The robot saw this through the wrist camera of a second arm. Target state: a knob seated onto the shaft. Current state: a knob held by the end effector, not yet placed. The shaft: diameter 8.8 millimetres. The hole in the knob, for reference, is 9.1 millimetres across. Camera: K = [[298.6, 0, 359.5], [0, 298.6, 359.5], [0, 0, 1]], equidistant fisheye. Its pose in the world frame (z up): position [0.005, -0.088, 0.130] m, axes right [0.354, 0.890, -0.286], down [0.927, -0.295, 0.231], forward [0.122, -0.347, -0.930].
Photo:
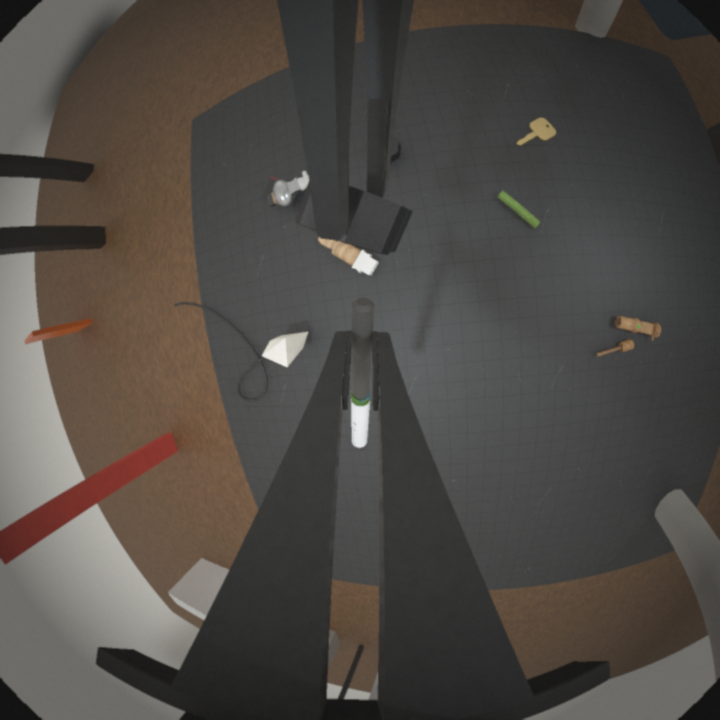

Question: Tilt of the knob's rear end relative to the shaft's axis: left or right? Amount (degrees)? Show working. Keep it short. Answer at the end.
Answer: Leading end at (345, 234)
10 mm back along its center line: (356, 205)
If it were straight, that would be at (344, 205)
The difference has a component of 11.2 px right
At about 3.24 px/mm, that's 11.2 / 3.24 = 3.5 mm
Its rear end leans asin(3.5 / 10) = 20° that way, so its leading end points left
Final answer: 20° right
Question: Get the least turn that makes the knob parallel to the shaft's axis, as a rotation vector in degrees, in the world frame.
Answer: [18, 14, 12]
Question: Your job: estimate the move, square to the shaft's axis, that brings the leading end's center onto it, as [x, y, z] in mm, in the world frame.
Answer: [1.8, 5.6, -2.6]
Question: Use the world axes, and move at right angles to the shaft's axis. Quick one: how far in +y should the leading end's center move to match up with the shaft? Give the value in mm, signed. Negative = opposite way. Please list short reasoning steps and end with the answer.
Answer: Move right ≈ 6.3 mm, along [0.36, 0.88, -0.30]
Move away from the camera ≈ 0.8 mm, along [-0.61, -0.03, -0.79]
y: 6.3 × 0.88 + 0.8 × -0.03 = 5.5 mm
Final answer: 5.5
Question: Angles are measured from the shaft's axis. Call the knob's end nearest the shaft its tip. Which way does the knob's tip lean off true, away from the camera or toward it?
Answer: Toward
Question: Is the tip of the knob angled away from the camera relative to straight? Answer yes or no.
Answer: no
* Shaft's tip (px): (363, 301)
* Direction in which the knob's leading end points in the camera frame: [-0.36, 0.79, 0.49]
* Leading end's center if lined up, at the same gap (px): (364, 233)
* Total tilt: 25°
